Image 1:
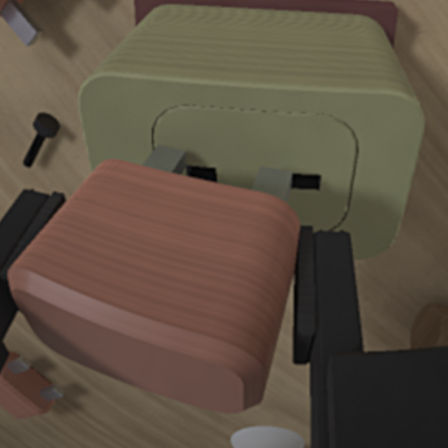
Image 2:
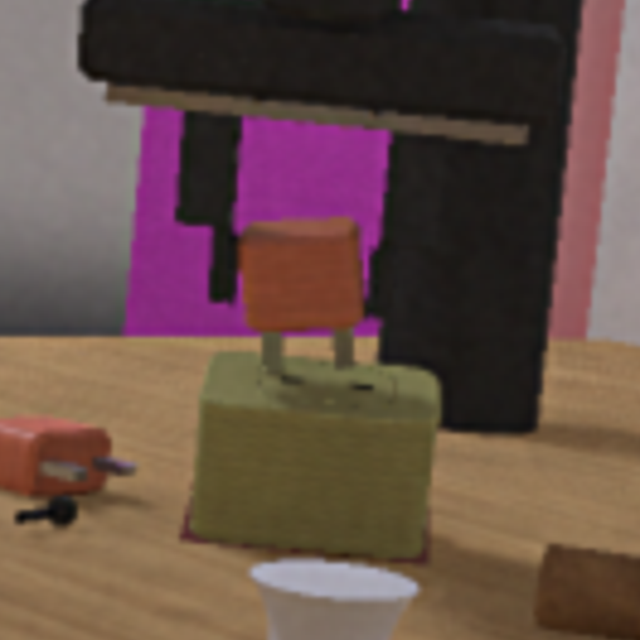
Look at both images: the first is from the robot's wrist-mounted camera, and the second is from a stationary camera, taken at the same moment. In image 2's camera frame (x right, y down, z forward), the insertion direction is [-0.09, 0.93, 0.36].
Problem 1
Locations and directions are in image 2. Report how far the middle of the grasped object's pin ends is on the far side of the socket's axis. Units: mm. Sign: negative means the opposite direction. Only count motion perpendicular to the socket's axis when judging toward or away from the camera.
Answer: 5.0

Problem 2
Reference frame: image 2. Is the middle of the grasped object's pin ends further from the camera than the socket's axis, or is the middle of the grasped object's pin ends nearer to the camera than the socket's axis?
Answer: Further

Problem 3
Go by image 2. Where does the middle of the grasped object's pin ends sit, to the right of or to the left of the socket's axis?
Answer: Left

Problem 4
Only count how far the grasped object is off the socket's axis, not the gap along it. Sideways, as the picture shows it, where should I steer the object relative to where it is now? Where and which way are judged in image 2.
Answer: Further right

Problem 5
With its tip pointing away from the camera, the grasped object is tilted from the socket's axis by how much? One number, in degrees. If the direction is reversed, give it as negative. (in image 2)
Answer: 0

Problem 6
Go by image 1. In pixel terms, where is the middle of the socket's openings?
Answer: (252, 178)

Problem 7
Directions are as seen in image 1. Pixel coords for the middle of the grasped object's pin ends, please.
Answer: (223, 164)

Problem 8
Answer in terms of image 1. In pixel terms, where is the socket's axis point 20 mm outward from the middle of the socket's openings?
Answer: (243, 248)

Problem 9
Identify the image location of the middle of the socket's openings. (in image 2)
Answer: (327, 383)

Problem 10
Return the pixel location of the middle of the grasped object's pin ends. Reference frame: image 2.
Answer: (309, 369)

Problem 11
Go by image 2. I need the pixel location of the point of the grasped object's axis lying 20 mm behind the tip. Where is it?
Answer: (305, 308)

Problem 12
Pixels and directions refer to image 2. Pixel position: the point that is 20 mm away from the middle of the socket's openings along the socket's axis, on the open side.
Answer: (333, 322)

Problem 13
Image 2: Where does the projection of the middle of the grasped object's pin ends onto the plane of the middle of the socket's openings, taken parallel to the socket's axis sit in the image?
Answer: (309, 376)

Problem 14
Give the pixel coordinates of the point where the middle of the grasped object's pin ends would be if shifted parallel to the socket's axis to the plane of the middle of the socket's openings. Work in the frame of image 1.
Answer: (224, 158)

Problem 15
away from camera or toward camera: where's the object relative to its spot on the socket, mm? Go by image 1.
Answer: toward camera, 4.0 mm
